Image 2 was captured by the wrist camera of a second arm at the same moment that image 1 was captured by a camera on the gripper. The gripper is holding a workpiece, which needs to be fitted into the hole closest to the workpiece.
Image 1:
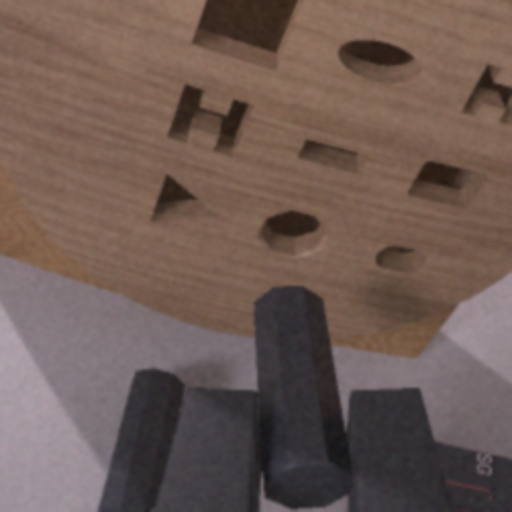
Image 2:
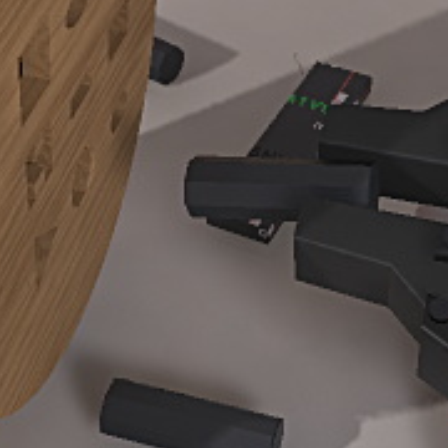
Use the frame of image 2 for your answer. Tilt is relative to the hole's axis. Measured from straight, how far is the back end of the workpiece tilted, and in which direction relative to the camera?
5.3°, toward the camera
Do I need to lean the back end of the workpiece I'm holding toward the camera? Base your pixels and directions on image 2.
No.
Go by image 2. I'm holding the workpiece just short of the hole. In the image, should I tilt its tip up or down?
Up
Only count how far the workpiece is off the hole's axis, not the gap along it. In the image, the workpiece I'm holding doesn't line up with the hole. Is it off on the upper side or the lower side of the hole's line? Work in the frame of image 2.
upper
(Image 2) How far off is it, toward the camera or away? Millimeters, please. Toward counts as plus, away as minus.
+5.5 mm
